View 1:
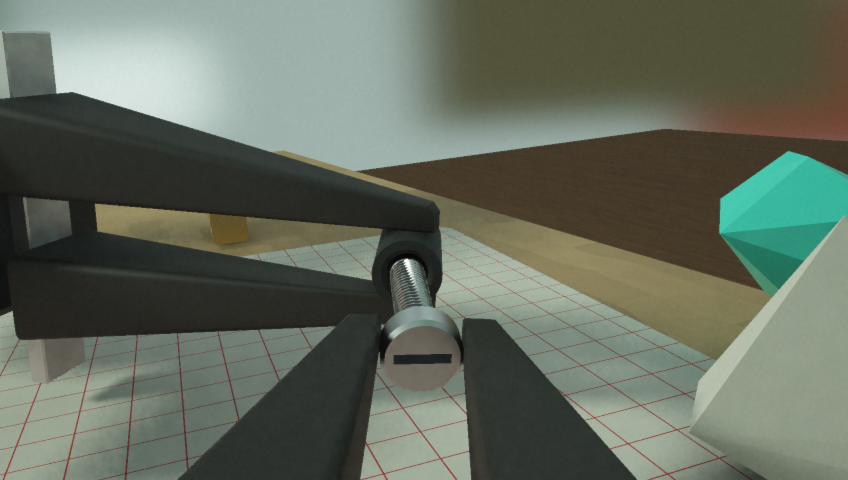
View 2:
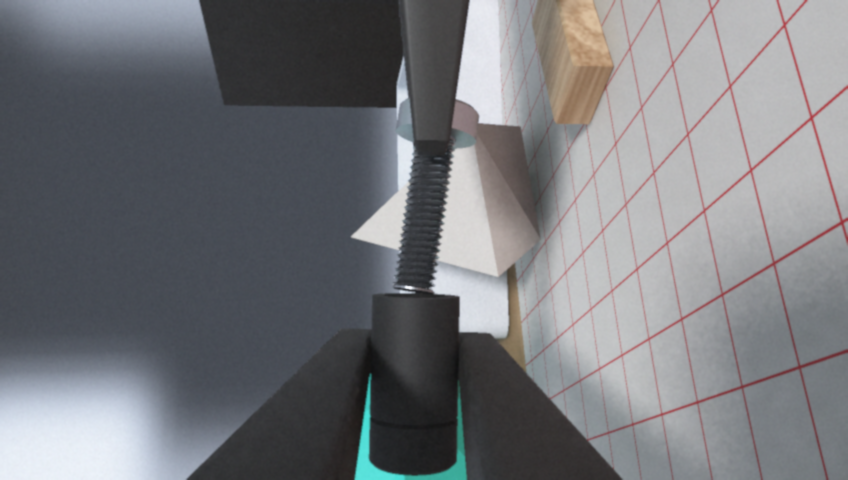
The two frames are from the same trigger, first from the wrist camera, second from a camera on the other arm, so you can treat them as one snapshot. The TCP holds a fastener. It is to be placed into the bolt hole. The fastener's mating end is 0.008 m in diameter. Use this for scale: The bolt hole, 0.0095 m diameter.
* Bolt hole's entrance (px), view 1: (407, 274)
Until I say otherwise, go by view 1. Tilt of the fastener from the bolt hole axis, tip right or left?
Left
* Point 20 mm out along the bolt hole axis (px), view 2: (418, 185)
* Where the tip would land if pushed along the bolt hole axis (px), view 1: (407, 272)
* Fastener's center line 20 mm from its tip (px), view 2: (428, 184)
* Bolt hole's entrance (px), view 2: (416, 295)
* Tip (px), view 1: (407, 273)
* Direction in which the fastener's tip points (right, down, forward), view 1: [-0.10, -0.39, 0.91]
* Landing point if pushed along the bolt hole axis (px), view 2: (413, 295)
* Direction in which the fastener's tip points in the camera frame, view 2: [-0.14, 0.98, -0.13]
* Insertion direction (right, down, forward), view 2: [-0.02, 1.00, -0.01]
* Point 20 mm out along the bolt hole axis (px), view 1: (403, 307)
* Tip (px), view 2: (413, 291)
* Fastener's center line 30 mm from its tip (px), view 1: (420, 344)
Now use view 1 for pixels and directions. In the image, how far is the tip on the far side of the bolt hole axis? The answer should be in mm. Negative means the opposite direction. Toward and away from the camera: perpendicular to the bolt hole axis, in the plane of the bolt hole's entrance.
-0.5
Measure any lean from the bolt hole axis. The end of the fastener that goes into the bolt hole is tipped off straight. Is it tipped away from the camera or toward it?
toward
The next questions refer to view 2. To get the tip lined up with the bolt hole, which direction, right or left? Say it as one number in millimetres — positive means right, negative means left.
0.5
